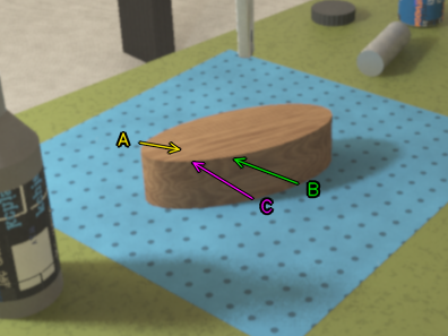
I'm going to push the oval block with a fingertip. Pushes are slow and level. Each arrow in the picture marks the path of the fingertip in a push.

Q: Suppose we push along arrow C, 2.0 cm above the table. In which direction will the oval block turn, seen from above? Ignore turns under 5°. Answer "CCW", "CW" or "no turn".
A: CW
